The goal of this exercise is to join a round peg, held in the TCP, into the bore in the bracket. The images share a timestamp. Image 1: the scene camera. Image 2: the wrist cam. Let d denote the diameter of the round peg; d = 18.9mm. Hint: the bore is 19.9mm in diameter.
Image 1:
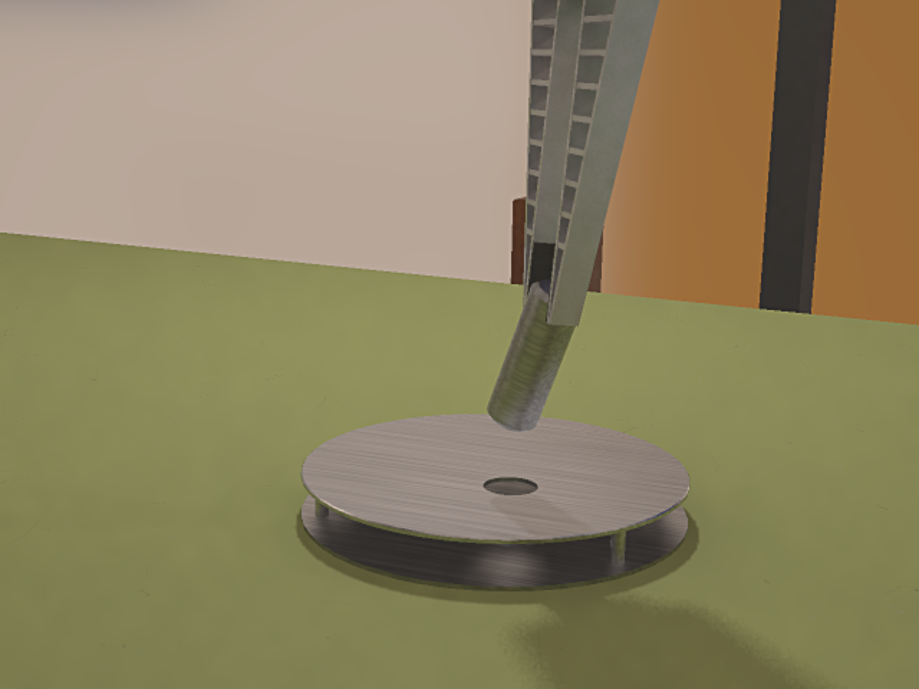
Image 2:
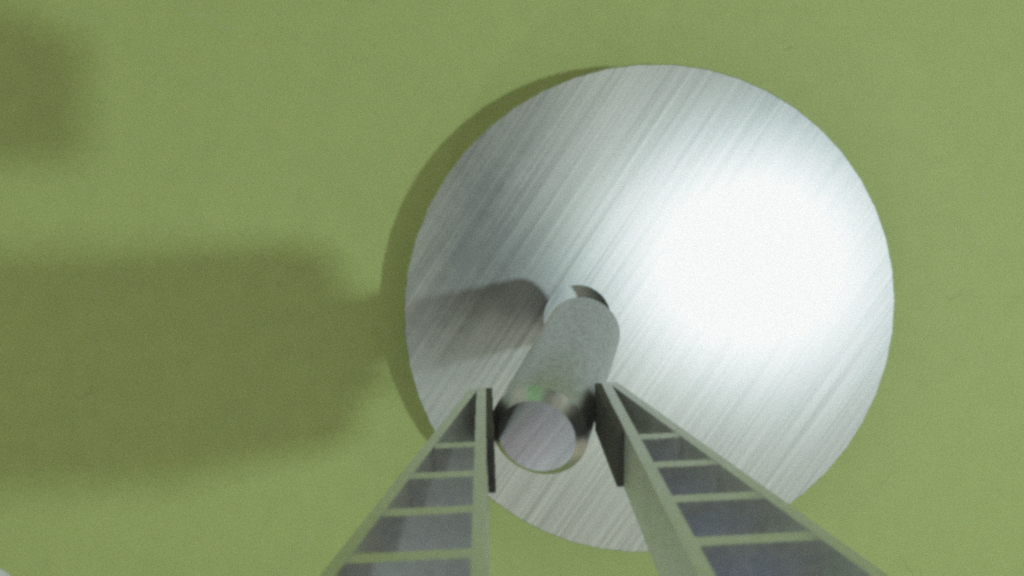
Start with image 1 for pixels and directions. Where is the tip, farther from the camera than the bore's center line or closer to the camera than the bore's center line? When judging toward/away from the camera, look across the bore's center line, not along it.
closer

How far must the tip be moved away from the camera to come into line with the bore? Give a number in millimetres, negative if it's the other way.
1.8

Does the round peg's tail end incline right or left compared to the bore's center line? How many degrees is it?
right, 16.8°

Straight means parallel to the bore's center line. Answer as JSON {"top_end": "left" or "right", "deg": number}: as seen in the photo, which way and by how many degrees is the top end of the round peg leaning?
{"top_end": "right", "deg": 16.8}

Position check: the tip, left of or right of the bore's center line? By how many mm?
left, 0.7 mm

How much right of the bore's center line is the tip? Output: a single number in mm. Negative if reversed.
-0.7

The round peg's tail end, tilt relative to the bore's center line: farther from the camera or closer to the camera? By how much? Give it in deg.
closer, 13.8°

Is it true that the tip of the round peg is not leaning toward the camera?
Yes
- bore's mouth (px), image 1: (510, 486)
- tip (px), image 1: (510, 419)
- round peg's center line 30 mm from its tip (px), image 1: (537, 348)
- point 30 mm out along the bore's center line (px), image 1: (512, 405)
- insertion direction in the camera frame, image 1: [-0.02, 0.98, 0.22]
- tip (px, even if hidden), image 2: (584, 329)
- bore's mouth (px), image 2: (577, 318)
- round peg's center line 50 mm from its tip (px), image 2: (540, 428)
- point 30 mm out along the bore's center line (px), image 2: (592, 337)
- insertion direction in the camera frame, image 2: [-0.03, -0.11, 0.99]
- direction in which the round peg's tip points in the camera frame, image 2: [0.27, -0.32, 0.91]
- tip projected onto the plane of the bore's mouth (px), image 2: (572, 314)
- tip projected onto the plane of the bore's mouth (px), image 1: (508, 487)

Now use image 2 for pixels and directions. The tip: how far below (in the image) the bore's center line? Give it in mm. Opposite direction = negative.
-1.2

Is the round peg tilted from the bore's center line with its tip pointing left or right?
right
